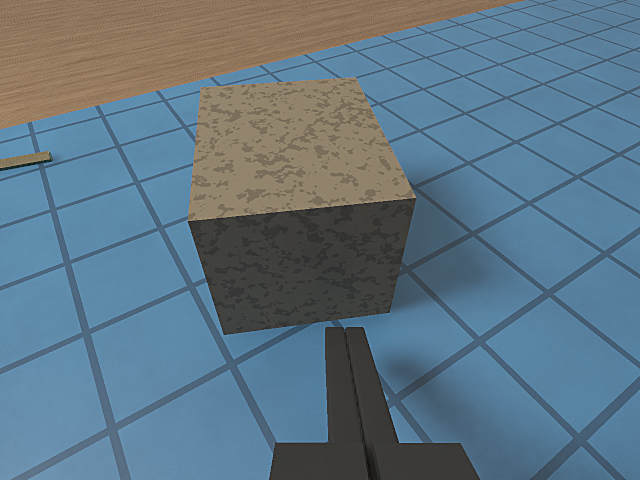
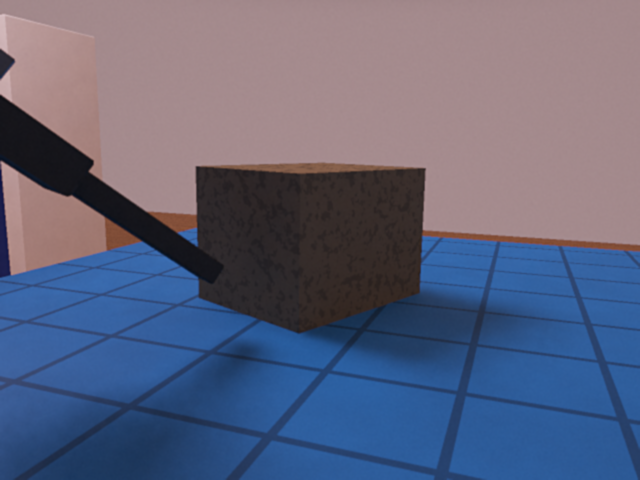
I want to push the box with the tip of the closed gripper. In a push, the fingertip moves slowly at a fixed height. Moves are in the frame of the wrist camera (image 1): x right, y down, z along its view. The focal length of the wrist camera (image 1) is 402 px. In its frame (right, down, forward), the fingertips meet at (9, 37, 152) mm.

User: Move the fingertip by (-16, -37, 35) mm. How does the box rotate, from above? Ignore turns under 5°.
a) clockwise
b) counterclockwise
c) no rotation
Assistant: c

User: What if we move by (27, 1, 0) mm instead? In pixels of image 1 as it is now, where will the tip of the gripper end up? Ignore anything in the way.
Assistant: (417, 340)

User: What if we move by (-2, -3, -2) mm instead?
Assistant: (340, 332)
